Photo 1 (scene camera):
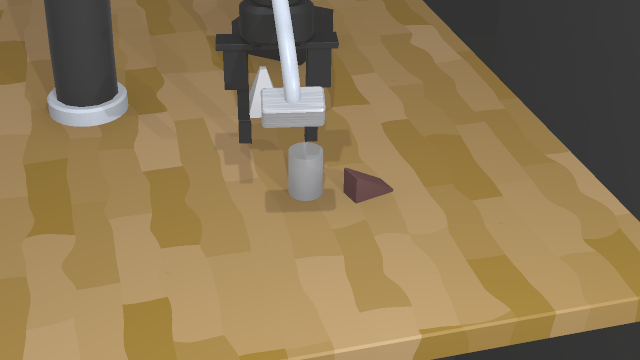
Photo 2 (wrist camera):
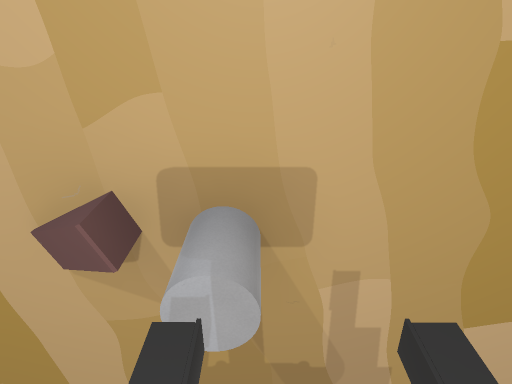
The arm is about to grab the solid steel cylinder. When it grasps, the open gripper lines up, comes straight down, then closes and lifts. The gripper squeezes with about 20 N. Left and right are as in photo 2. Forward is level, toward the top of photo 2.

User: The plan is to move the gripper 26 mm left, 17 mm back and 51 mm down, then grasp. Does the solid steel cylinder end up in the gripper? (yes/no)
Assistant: yes

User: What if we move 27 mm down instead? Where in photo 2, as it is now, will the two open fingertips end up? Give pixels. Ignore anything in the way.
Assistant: [216, 267] and [368, 267]
